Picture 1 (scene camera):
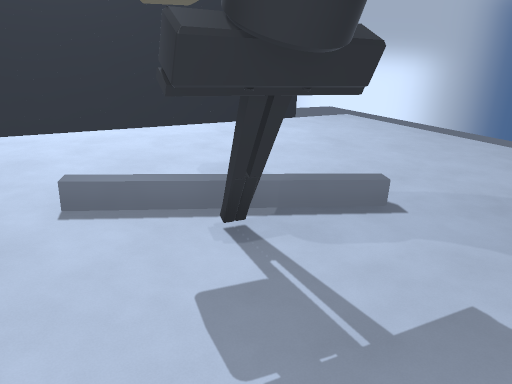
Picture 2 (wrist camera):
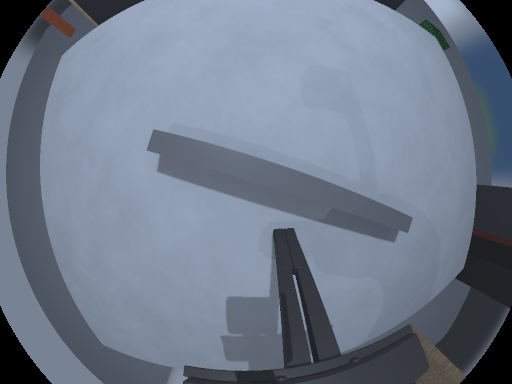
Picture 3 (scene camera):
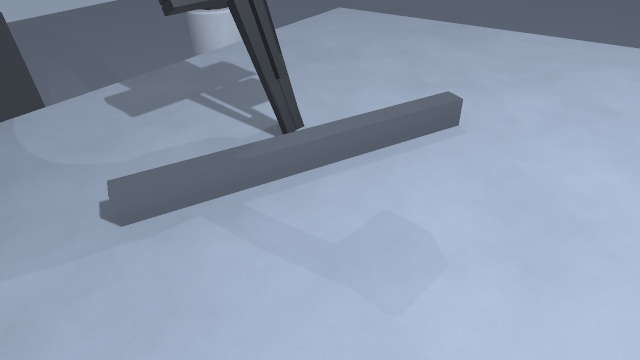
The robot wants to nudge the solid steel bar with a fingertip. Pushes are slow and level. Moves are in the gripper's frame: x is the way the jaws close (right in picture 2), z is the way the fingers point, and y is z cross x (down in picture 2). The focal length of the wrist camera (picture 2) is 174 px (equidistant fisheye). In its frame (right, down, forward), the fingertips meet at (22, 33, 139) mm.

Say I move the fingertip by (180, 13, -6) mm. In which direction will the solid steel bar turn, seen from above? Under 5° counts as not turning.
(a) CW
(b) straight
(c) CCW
b

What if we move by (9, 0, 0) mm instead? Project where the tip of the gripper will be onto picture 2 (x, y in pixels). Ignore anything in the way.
(293, 231)
